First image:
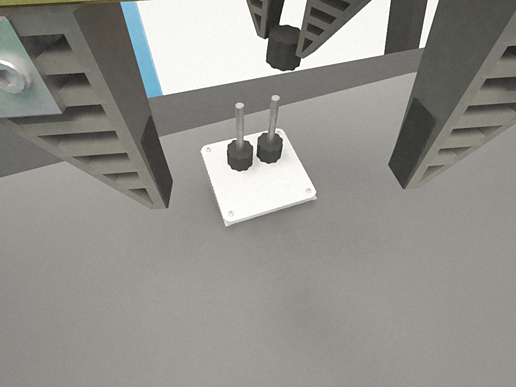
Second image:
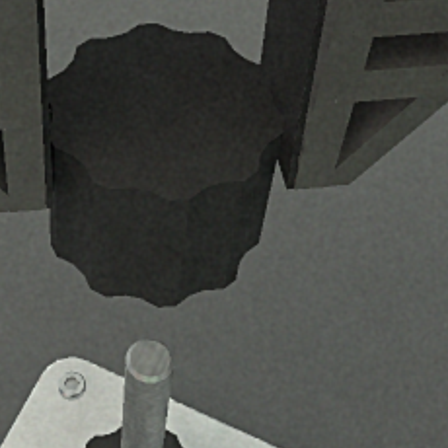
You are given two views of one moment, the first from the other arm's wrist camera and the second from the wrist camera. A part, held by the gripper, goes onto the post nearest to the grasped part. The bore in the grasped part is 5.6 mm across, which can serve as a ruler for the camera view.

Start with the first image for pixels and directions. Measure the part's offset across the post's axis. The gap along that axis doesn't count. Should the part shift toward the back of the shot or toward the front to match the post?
Toward the front

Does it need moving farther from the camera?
No.

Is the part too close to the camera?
No.

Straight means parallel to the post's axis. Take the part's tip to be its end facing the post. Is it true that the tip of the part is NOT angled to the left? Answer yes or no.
no

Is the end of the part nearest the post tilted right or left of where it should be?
left

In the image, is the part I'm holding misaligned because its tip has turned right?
No

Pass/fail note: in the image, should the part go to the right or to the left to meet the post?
To the left

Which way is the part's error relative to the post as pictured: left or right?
Right

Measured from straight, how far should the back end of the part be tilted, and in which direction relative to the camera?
3°, toward the camera

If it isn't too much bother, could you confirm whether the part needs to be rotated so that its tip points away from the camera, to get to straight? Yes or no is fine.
Yes
